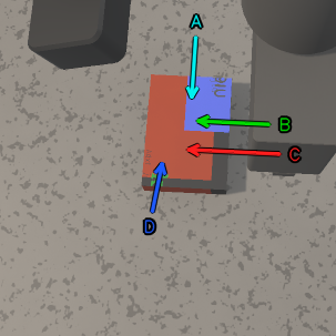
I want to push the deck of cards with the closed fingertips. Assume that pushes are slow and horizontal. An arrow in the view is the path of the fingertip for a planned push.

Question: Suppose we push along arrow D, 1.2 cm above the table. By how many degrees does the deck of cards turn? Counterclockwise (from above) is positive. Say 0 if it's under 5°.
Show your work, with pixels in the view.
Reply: The push goes from (152, 211) to (162, 164).
In the view, it goes mostly up.
The center of mass is at (188, 134).
The push's line passes left of the center of mass.
Pushing up, left of the center of mass, turns it clockwise.
Answer: -9
